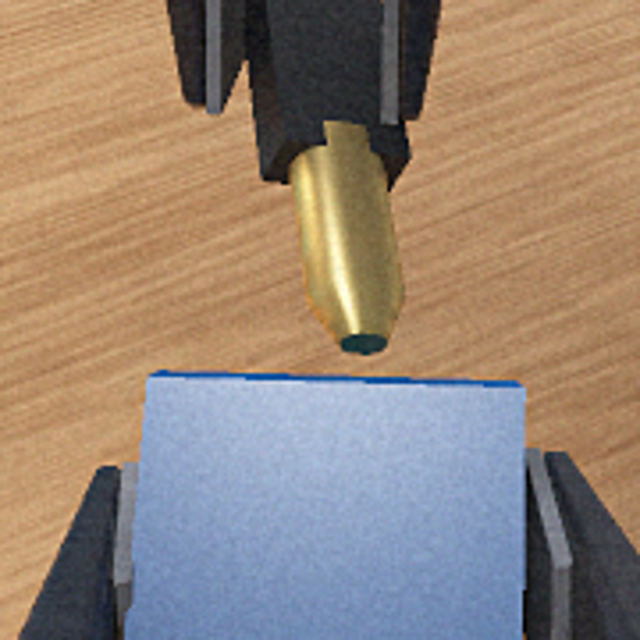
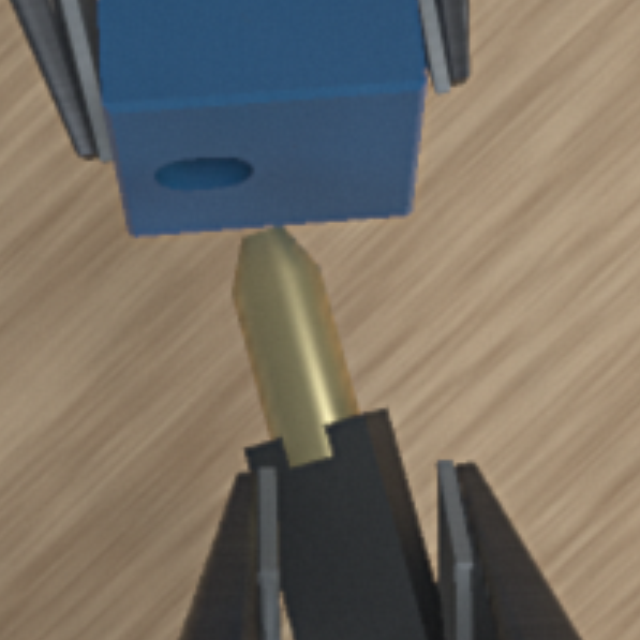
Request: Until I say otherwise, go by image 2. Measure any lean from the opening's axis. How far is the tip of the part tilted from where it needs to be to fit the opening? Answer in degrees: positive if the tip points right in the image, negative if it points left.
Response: -11.0°
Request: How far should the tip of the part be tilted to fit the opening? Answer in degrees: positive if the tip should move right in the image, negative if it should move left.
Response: +11.0°
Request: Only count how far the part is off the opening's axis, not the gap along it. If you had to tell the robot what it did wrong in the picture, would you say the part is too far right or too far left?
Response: I'd say it's too far right.
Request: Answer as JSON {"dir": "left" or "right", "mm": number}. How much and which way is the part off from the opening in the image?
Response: {"dir": "right", "mm": 5}
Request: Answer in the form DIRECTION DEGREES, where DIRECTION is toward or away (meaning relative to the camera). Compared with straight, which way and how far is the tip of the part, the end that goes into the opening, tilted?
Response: toward 15.7
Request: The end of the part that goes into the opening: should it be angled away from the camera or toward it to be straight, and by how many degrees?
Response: Away from the camera, 15.7°
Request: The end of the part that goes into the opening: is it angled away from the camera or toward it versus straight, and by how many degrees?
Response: Toward the camera, 15.7°
